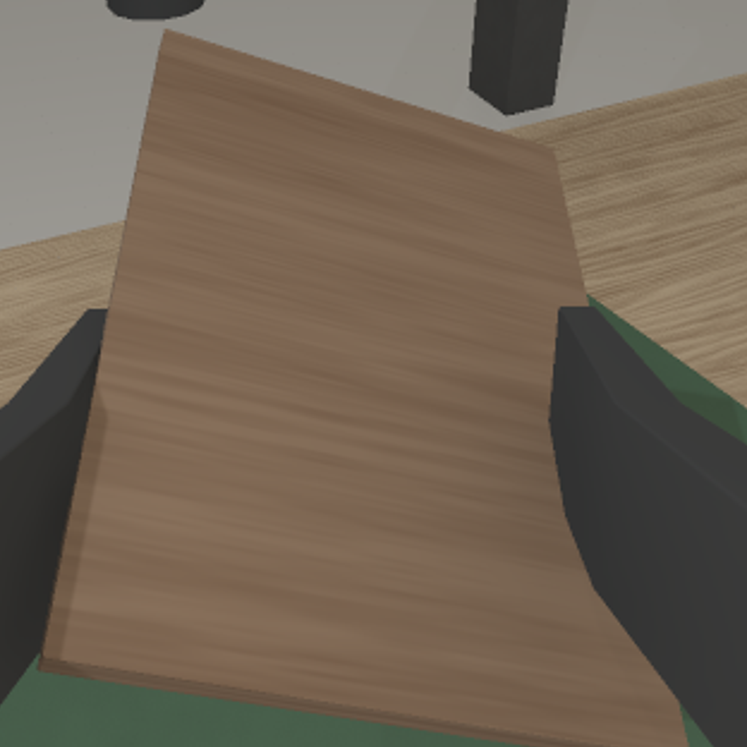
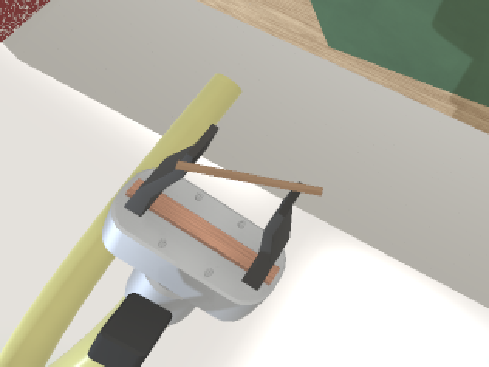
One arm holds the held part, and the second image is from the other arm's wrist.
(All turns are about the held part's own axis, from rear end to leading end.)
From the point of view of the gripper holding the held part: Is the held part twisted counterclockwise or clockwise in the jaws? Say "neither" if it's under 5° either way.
Clockwise
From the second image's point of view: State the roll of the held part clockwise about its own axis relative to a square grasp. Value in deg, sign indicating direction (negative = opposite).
-21
